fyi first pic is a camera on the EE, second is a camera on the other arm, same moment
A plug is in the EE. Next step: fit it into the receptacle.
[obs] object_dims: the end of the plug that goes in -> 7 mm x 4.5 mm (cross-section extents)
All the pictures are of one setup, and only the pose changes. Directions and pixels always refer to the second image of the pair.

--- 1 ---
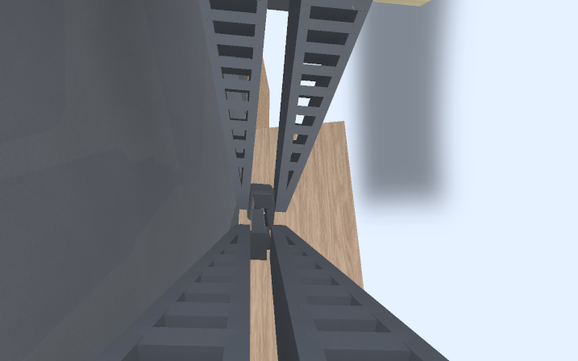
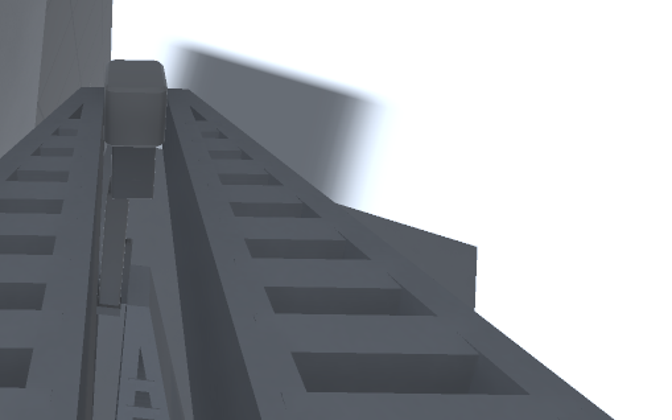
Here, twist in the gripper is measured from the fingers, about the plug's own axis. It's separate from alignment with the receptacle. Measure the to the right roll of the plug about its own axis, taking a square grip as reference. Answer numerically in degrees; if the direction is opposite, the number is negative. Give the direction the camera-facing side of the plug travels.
0

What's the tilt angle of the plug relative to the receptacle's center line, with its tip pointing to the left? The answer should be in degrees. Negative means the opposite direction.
-3

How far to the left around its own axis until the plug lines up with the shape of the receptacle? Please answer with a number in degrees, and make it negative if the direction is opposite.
-4

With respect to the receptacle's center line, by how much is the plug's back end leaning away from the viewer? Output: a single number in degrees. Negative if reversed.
-4

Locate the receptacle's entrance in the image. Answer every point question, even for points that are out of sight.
x=131, y=183

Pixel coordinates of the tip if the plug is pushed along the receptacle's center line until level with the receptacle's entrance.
x=119, y=183

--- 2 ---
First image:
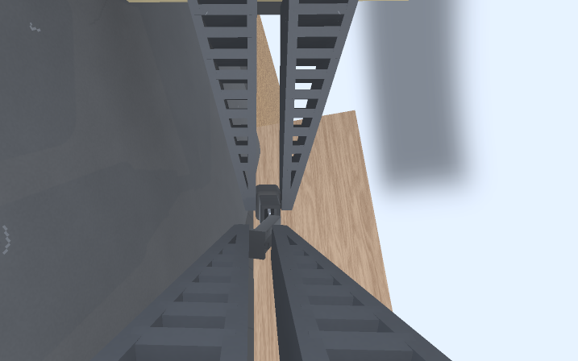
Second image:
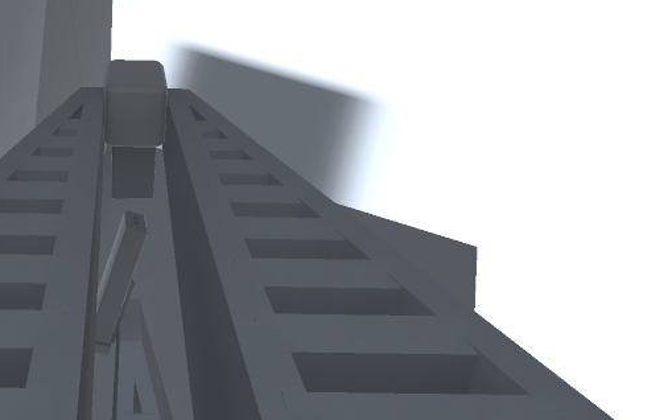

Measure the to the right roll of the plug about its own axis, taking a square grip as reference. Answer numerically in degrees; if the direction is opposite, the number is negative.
1

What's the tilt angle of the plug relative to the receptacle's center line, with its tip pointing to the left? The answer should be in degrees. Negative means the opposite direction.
-16

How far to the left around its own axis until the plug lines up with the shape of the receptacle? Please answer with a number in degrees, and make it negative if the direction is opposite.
1

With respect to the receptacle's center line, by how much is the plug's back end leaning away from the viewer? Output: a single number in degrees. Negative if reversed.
-11

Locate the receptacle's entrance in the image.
x=131, y=183

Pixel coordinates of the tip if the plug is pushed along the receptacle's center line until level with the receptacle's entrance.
x=137, y=185

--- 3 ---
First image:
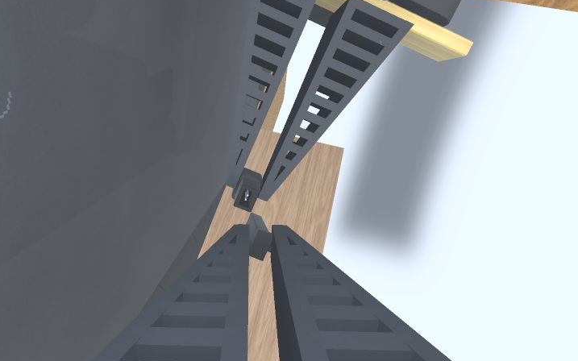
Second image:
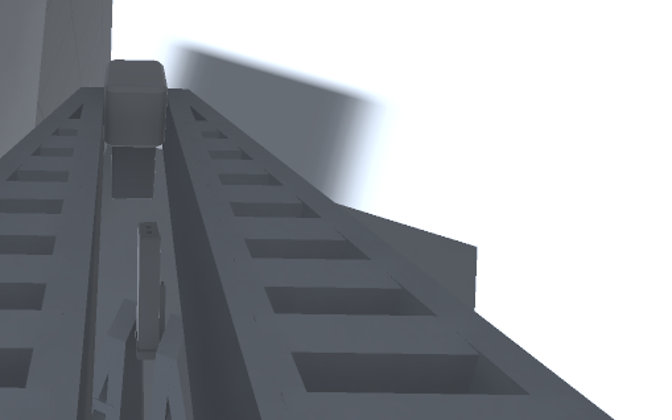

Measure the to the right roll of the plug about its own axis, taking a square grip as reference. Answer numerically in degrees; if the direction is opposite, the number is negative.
22

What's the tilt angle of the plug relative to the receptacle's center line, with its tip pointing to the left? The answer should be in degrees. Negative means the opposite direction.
1

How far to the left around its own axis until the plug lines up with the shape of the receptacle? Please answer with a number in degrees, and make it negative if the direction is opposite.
1

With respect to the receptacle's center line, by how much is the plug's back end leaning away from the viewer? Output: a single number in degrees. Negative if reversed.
-10

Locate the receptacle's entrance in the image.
x=131, y=183

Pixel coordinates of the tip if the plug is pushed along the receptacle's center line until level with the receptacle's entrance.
x=151, y=173

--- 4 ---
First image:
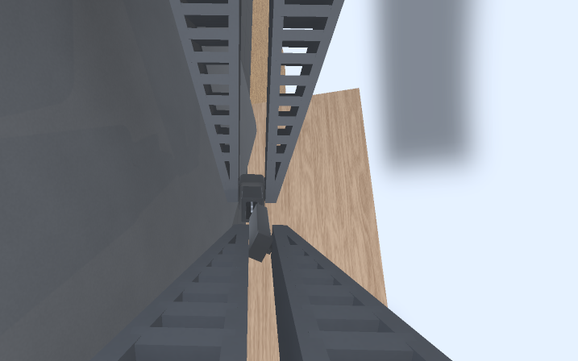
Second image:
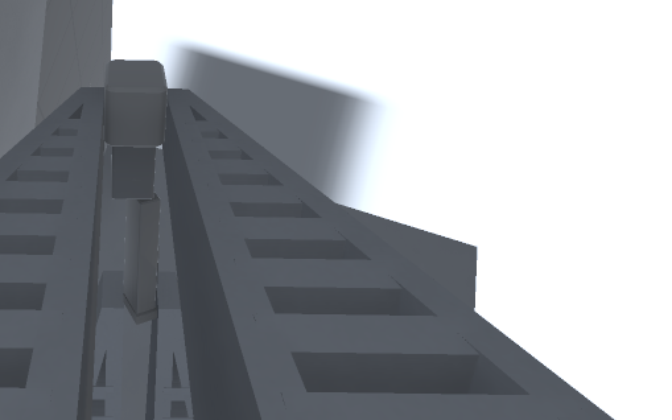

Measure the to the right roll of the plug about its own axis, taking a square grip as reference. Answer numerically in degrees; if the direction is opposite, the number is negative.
23

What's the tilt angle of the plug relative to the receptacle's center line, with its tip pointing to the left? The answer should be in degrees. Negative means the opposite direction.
0

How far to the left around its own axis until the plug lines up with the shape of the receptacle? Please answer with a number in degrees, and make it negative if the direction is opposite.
23

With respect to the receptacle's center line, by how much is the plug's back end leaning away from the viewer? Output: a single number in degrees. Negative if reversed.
-4

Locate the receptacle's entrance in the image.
x=131, y=183

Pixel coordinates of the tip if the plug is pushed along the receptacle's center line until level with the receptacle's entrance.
x=143, y=183

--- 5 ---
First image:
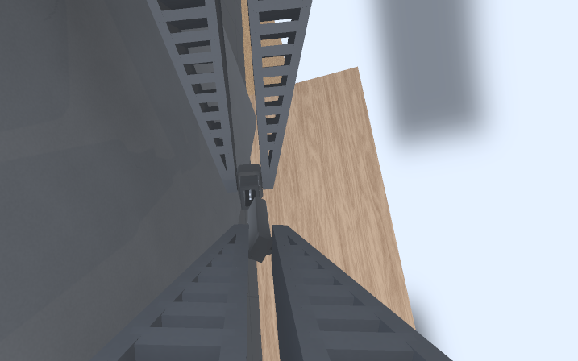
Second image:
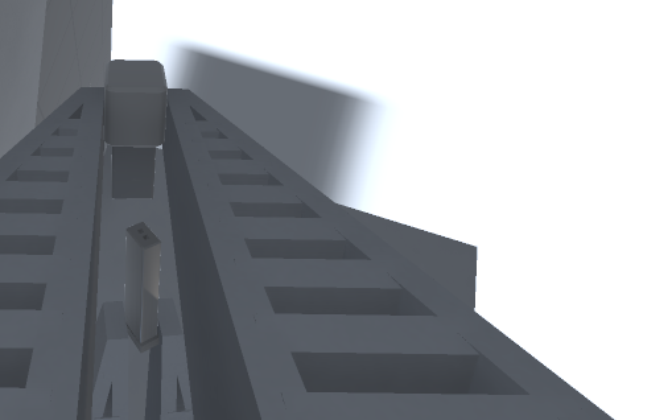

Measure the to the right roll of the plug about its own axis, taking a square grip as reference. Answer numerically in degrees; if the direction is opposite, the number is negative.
24

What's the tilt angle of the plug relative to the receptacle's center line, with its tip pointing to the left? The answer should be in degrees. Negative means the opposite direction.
1

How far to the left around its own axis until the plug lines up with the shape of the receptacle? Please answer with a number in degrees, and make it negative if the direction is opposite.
30

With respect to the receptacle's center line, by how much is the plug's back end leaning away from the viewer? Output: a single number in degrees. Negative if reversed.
2

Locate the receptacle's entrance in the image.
x=131, y=183

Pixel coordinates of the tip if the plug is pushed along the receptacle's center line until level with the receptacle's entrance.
x=145, y=189
